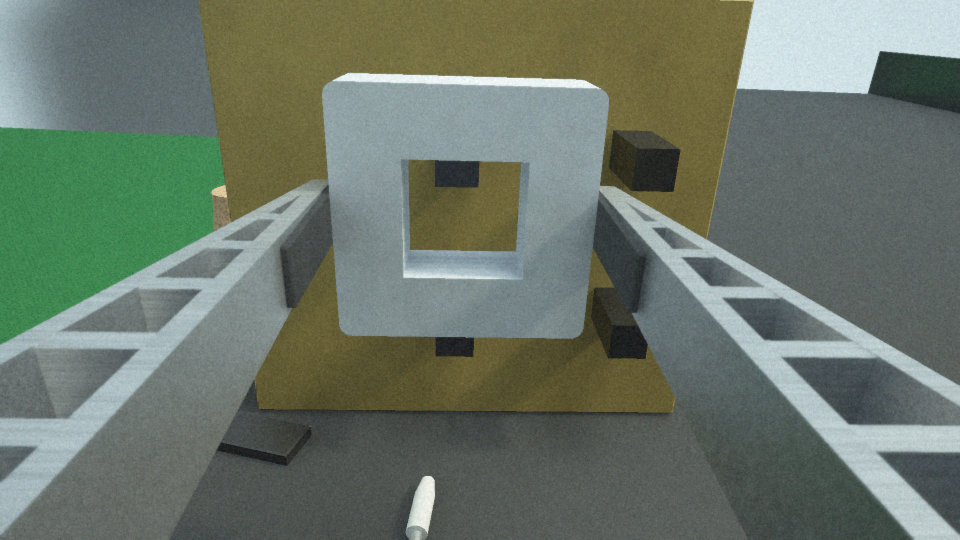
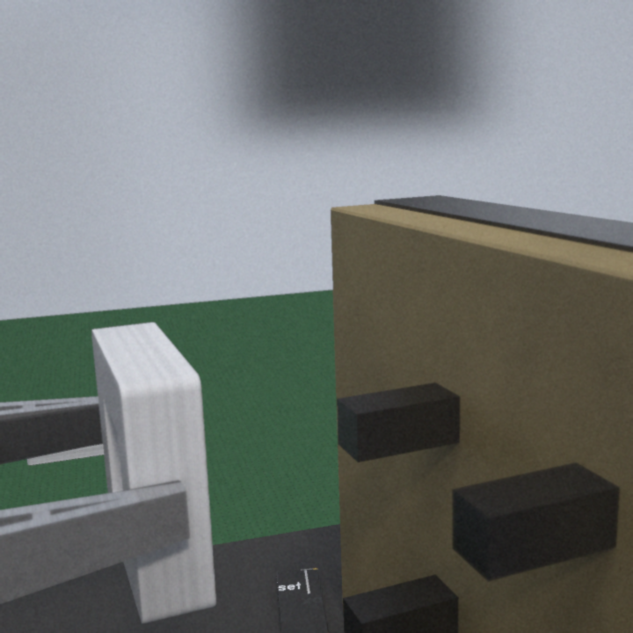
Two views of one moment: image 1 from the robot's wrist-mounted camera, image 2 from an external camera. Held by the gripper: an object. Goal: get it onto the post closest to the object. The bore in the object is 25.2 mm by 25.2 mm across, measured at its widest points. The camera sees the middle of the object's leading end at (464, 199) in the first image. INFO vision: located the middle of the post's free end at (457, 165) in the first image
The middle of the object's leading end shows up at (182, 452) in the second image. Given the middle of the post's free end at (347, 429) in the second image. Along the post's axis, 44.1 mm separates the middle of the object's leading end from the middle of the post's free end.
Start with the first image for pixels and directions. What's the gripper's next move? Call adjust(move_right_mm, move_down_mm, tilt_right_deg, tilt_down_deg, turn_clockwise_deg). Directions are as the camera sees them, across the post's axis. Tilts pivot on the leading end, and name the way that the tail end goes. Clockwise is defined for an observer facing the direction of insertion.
adjust(-2.1, 2.7, 0, 0, 0)
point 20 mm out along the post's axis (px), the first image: (456, 183)
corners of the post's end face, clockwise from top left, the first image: (435, 143), (479, 144), (478, 187), (435, 186)
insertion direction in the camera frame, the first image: [-0.03, -0.40, 0.92]
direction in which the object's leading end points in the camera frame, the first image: [-0.03, -0.40, 0.92]
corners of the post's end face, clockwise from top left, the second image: (336, 398), (356, 414), (357, 462), (338, 444)
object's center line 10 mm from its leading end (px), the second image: (140, 459)
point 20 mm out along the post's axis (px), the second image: (274, 442)
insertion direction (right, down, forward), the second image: [0.93, -0.12, 0.34]
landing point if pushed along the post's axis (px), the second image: (349, 422)
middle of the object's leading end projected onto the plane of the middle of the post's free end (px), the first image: (464, 156)
